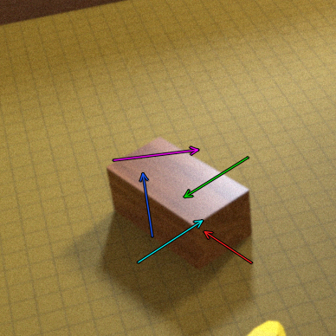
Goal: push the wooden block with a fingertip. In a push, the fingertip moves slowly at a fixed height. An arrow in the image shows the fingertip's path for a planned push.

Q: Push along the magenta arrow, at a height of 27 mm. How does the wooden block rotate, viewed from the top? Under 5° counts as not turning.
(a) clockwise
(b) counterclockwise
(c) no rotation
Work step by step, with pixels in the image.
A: The push goes from [113, 160] to [197, 149].
In the image, it goes mostly right.
The center of mass is at [178, 200]. Projected to the push's height, it's at [177, 189].
The push's line passes above the center of mass.
Pushing right, above the center of mass, turns it clockwise.
Answer: a
